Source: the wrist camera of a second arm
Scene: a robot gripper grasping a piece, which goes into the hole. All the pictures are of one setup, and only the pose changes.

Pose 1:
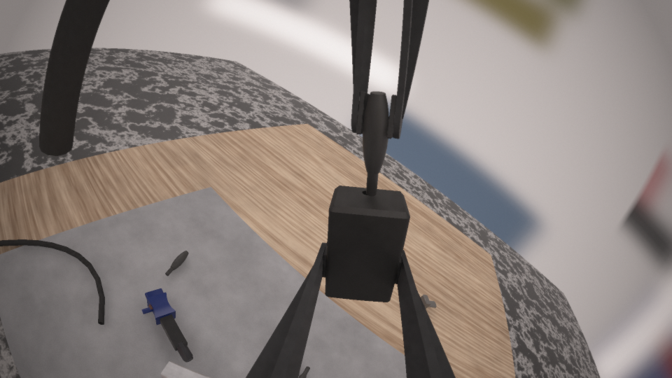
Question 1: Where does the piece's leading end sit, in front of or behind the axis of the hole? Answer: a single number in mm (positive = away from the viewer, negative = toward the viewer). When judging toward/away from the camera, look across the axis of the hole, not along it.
-3.9
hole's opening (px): [368, 192]
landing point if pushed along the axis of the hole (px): [370, 196]

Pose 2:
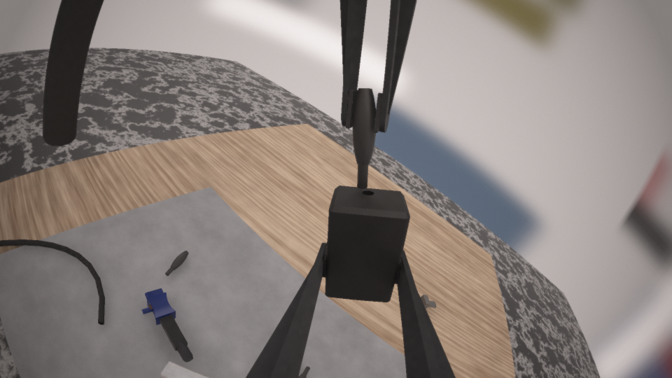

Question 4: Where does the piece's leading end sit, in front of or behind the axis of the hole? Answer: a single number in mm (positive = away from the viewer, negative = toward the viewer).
1.2
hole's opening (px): [368, 192]
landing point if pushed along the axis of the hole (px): [361, 191]

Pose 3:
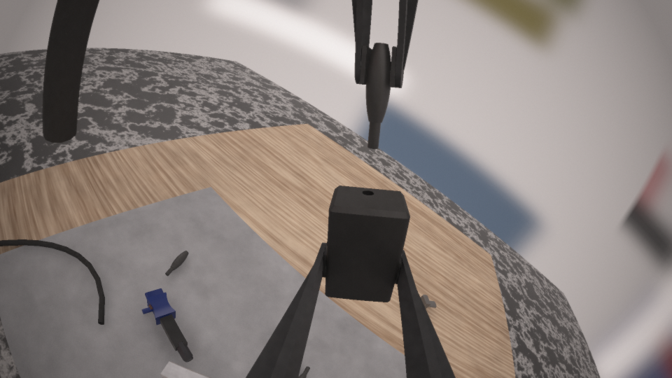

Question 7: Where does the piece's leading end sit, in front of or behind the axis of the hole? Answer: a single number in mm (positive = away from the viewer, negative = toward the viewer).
0.0
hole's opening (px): [368, 192]
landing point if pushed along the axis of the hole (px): [368, 192]

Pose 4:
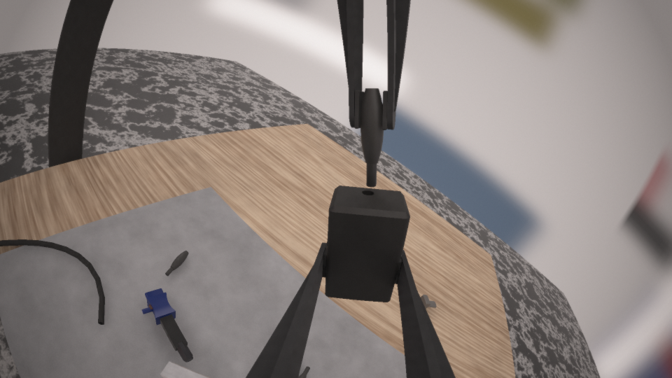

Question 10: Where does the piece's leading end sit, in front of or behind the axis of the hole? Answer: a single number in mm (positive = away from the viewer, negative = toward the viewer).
3.8
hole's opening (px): [368, 192]
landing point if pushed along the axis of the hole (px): [370, 189]

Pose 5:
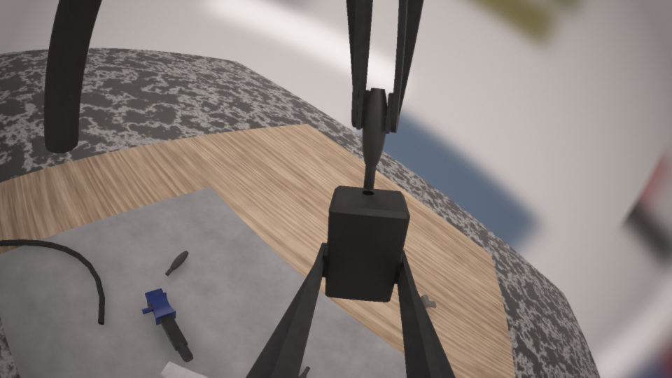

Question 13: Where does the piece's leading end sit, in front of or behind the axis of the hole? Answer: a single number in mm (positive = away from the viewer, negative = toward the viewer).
0.2
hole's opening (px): [368, 192]
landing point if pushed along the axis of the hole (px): [367, 192]

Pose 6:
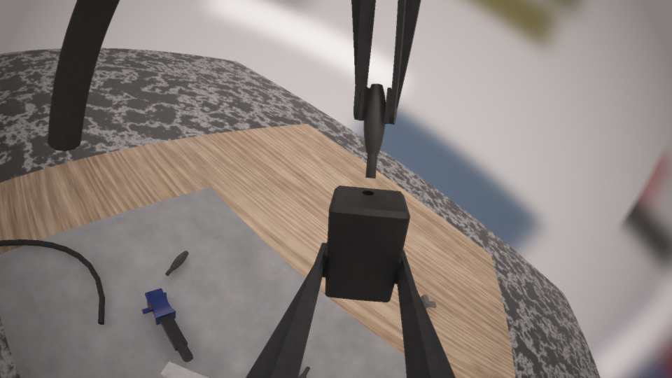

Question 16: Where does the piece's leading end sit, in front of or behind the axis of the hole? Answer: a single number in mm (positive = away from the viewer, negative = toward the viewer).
3.3
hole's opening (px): [368, 192]
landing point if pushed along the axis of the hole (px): [369, 190]

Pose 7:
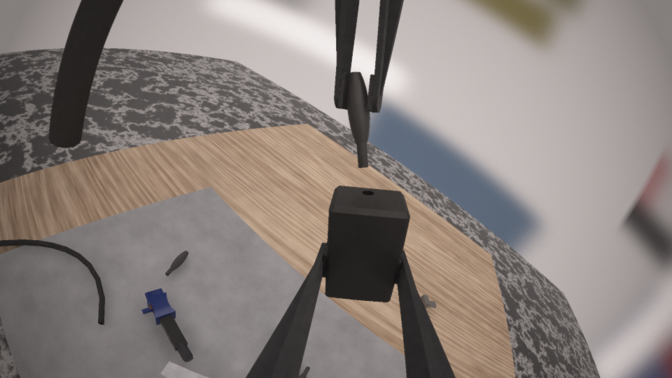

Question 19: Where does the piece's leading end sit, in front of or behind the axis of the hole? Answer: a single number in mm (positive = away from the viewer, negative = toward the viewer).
3.9
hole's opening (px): [368, 192]
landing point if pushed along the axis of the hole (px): [361, 188]

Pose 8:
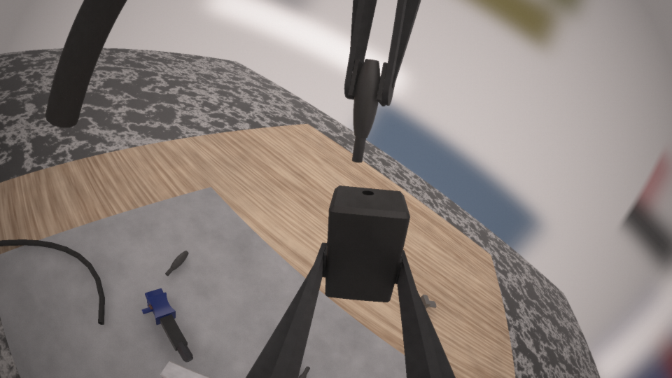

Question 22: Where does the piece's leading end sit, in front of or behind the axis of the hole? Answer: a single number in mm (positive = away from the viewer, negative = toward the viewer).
1.1
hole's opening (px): [368, 192]
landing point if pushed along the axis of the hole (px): [354, 190]
